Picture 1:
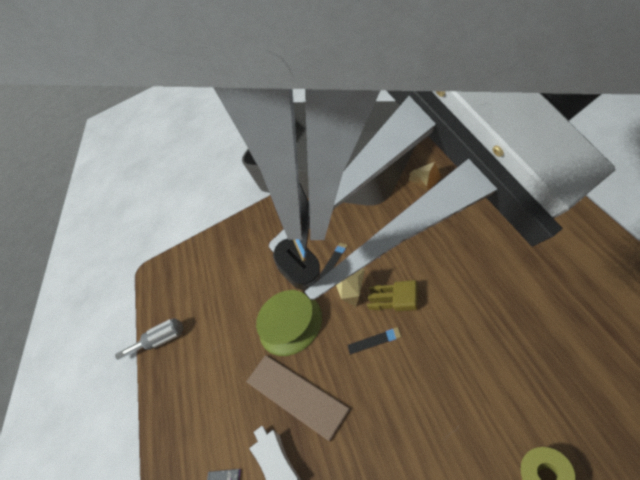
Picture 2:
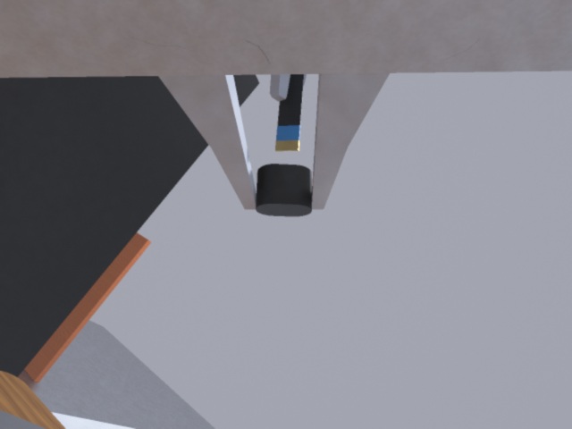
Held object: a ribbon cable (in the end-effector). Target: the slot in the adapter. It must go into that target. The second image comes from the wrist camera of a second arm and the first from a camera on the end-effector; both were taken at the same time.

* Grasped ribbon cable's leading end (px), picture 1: (299, 250)
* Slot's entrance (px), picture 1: (296, 258)
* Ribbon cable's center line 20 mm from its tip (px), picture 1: (301, 229)
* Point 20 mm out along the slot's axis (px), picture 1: (294, 246)
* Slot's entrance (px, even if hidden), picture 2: (285, 170)
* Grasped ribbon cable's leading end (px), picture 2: (286, 150)
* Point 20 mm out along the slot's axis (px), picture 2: (286, 125)
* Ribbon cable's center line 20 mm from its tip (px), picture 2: (290, 102)
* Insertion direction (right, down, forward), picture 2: [-0.02, 0.95, -0.33]
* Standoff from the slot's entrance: 7.5 mm
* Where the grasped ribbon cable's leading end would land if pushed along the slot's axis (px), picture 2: (286, 168)
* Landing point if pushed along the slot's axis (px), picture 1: (300, 255)
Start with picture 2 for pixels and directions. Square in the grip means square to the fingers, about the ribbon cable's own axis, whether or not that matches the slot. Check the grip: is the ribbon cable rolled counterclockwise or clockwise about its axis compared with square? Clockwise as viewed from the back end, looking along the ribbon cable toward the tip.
Counterclockwise
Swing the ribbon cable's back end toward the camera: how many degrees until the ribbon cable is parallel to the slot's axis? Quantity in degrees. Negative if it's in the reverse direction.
-9
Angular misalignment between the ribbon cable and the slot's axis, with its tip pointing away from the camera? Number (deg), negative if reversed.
9
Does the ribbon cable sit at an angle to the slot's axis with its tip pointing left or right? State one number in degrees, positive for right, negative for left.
-3
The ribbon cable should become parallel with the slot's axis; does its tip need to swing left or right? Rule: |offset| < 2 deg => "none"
Right
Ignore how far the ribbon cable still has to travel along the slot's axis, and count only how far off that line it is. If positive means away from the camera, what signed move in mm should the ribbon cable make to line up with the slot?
+2.0 mm
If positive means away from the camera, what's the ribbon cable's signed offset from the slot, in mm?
-2.0 mm
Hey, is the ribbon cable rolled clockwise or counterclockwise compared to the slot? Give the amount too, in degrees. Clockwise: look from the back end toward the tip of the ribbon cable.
21 deg clockwise
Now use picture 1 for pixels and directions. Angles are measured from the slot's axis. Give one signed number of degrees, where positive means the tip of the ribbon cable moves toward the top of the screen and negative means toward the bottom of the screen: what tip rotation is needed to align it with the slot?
9
